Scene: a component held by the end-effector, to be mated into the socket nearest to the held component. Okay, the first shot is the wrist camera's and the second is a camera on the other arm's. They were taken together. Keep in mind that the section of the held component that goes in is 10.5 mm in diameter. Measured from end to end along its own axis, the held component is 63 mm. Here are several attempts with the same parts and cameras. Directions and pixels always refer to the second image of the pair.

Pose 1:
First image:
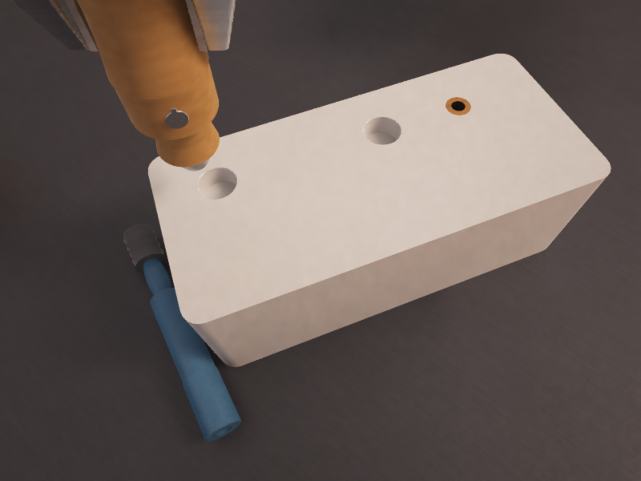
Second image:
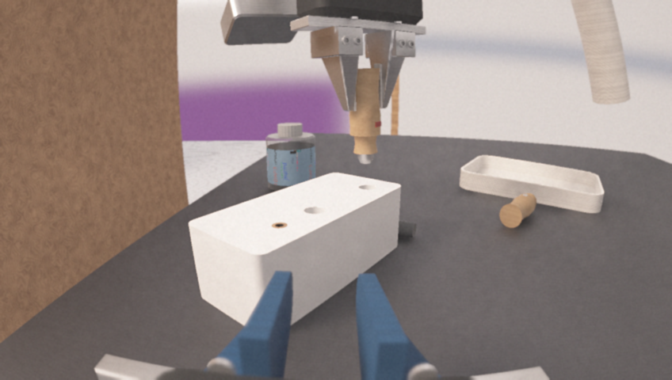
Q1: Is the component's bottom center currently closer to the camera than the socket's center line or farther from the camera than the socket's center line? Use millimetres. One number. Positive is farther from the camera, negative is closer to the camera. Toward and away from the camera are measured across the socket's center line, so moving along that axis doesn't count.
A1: +4.6

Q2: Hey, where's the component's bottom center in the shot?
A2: [365, 162]

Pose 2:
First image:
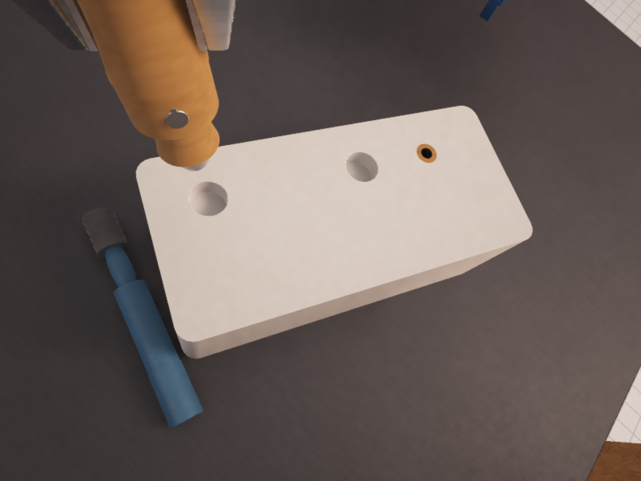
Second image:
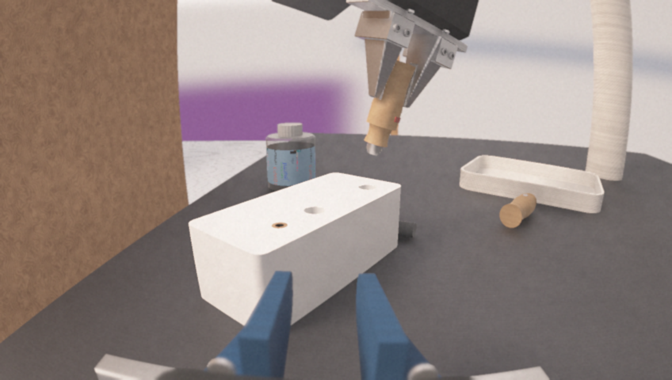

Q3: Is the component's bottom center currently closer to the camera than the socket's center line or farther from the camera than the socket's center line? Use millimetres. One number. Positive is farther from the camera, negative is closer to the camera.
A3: +2.3

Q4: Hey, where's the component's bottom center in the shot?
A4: [372, 153]

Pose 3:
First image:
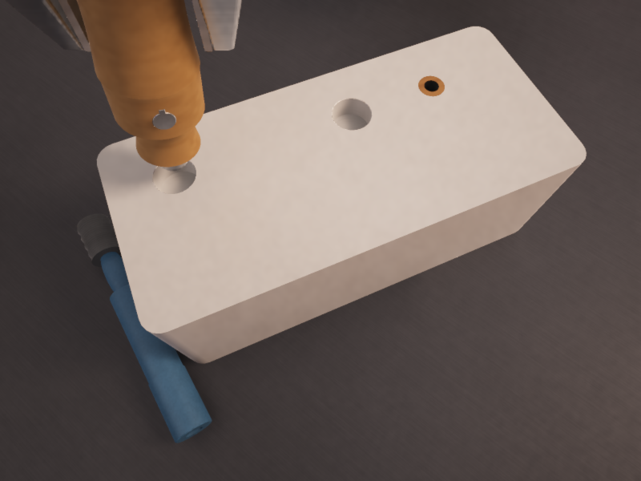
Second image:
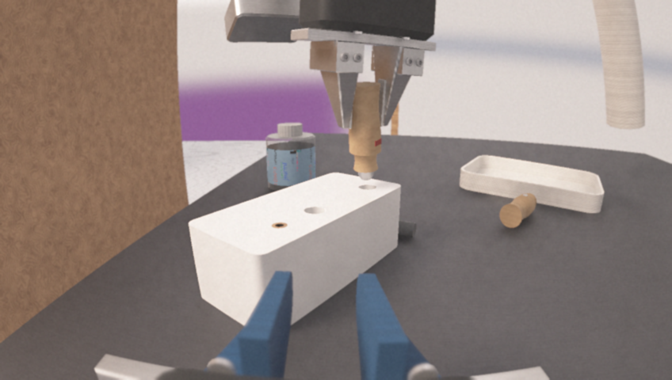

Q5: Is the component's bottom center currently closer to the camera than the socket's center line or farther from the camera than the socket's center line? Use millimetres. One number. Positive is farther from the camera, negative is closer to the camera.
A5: -1.3

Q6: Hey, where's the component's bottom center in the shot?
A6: [366, 178]

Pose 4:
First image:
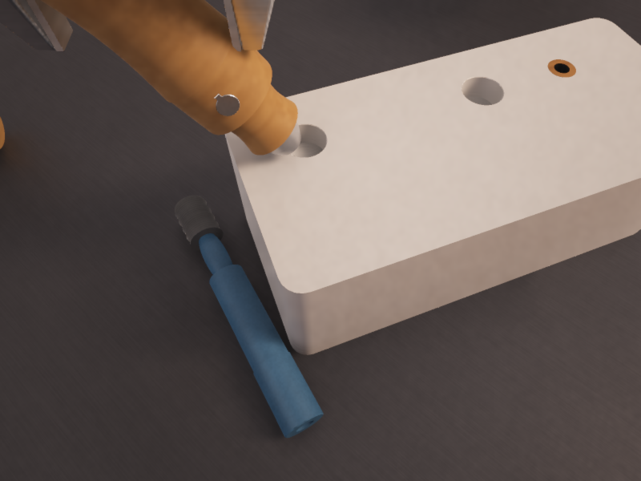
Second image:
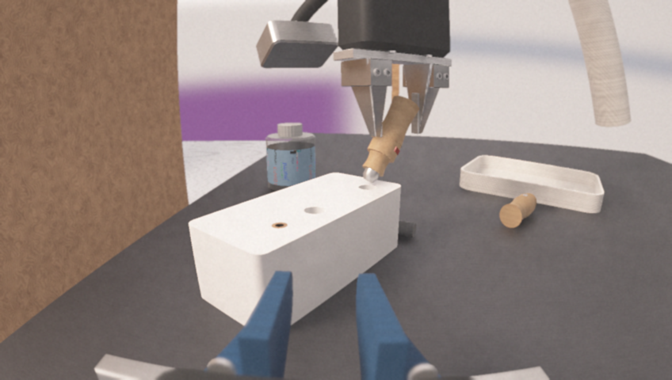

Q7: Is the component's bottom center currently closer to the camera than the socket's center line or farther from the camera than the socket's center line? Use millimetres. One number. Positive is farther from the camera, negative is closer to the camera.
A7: +5.3

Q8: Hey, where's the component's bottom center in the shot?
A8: [368, 180]
